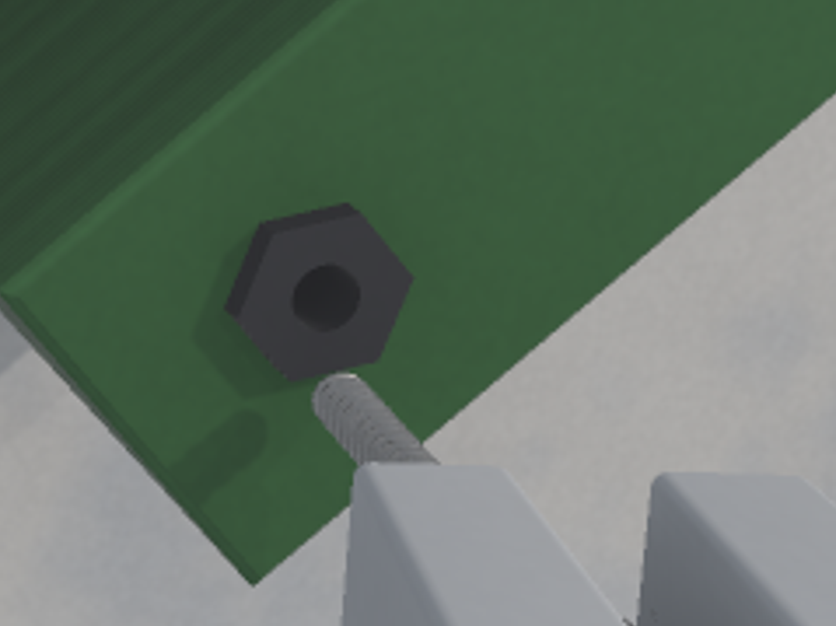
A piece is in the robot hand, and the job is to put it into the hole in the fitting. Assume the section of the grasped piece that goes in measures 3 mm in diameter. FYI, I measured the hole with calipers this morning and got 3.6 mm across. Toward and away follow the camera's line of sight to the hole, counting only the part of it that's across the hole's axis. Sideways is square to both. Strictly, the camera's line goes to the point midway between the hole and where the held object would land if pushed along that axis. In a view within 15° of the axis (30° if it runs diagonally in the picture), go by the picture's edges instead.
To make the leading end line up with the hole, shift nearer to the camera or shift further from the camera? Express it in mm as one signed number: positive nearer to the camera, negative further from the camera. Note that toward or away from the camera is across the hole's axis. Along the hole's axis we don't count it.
+3.5
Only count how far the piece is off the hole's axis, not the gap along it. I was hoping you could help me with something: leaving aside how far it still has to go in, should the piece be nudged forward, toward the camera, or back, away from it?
forward
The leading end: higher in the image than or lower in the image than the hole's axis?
lower
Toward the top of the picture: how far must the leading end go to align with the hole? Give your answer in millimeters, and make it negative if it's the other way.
+3.4
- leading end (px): (339, 398)
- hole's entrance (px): (326, 298)
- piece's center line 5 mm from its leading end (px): (381, 445)
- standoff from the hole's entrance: 1.2 mm
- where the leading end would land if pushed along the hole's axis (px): (327, 387)
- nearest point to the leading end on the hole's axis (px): (338, 308)
